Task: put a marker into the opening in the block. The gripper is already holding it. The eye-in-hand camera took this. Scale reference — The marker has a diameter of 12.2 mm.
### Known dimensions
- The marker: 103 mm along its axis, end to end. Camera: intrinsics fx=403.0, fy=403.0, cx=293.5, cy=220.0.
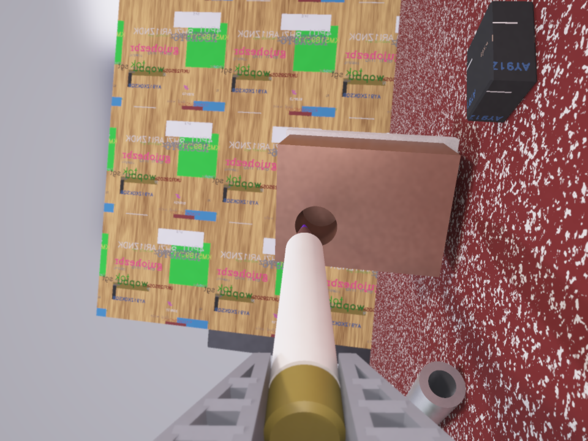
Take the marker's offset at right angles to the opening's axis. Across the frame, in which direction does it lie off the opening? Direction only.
left
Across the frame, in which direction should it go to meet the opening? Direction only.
right
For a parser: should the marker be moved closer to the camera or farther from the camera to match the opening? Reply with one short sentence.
It should be moved farther from the camera.
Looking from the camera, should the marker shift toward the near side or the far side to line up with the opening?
Far side
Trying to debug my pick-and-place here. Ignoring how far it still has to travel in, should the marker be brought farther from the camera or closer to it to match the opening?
Farther
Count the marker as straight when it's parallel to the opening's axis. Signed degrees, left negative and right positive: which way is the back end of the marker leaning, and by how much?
+6°
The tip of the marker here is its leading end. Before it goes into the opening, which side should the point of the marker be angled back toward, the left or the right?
It should be angled back toward the right.
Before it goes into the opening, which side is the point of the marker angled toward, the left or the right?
It's angled toward the left.
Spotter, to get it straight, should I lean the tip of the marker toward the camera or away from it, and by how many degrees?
Toward the camera, 4°
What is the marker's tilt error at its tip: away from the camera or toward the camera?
The tip is off by 4° away from the camera.
